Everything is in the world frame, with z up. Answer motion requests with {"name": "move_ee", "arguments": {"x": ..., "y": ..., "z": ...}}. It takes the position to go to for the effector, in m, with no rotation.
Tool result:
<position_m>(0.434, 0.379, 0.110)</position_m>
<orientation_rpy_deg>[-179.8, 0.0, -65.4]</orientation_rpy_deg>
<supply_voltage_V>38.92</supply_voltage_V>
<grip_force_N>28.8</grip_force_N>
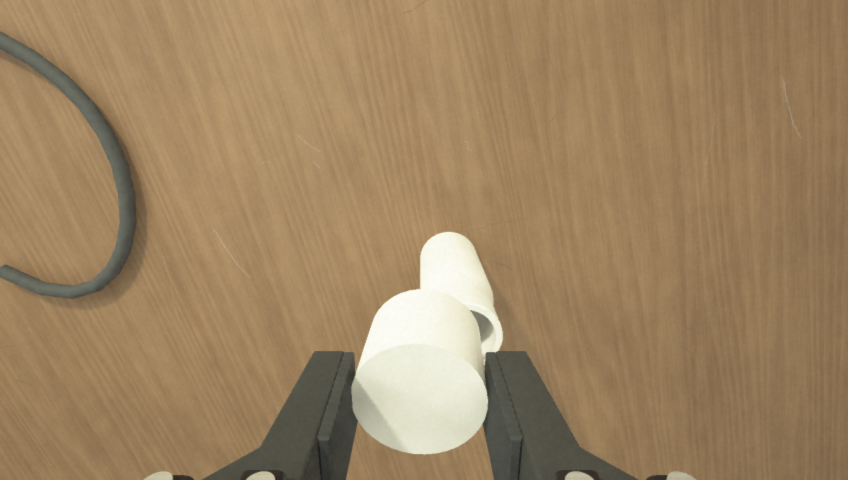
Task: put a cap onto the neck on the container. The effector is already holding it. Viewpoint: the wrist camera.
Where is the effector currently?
(0.434, 0.379, 0.110)

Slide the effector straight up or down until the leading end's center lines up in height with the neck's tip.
{"name": "move_ee", "arguments": {"x": 0.434, "y": 0.379, "z": 0.098}}
